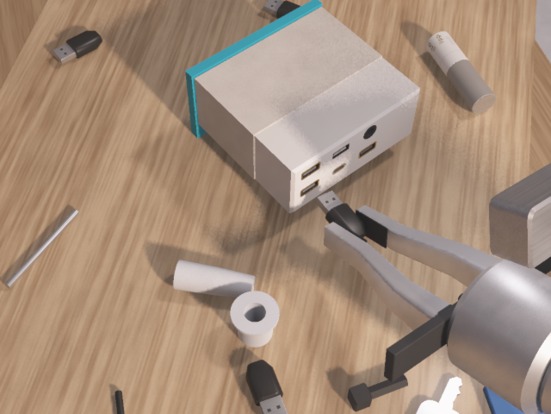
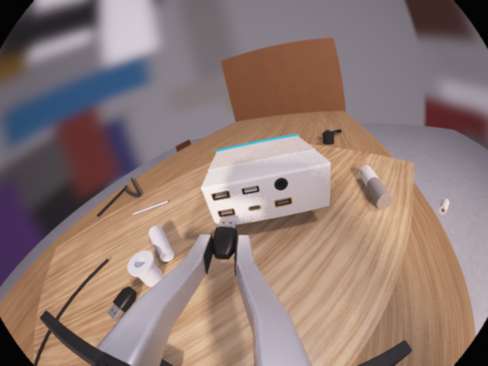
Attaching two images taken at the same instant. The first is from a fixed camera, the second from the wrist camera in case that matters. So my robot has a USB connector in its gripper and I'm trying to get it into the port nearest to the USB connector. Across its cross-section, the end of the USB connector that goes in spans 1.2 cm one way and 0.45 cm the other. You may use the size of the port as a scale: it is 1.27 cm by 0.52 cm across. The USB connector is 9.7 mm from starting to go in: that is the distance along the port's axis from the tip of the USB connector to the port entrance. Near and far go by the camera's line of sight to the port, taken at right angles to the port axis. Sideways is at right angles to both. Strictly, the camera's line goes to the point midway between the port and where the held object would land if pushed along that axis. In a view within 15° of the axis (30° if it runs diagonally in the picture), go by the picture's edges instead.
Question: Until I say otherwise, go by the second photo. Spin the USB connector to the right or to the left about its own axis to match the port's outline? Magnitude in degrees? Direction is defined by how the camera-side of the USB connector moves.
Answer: 12 degrees left
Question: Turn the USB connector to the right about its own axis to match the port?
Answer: No
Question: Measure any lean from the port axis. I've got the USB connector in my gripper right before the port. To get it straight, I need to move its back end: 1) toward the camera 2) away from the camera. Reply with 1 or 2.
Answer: 1
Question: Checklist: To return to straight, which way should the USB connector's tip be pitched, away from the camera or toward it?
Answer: The tip should be pitched 6° away from the camera.
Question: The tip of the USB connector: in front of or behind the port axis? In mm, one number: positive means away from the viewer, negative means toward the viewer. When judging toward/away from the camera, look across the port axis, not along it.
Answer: -1
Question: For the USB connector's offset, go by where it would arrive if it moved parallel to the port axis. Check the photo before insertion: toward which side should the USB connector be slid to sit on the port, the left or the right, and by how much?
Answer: The left, 2 mm
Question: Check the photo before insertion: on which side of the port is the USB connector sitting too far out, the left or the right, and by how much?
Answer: The right, 2 mm
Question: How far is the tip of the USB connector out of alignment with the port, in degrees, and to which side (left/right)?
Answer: 2 degrees, right
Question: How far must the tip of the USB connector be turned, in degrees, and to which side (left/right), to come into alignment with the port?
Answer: 2 degrees, left
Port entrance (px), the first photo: (309, 188)
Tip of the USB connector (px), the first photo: (323, 195)
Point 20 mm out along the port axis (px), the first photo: (331, 209)
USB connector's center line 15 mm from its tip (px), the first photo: (338, 214)
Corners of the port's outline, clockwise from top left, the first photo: (301, 190), (317, 180), (317, 185), (301, 196)
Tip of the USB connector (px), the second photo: (228, 219)
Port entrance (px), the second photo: (226, 212)
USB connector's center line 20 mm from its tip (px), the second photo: (224, 239)
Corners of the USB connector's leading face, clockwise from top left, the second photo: (220, 217), (236, 217), (236, 222), (220, 221)
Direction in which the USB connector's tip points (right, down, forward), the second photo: [0.05, -0.53, 0.84]
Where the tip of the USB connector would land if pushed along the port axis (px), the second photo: (229, 212)
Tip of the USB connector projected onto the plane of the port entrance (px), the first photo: (312, 185)
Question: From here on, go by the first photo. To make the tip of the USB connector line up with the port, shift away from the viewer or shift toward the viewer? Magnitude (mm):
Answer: 1 mm toward
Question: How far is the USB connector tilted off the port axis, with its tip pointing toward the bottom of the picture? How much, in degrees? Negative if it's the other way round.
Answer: -6
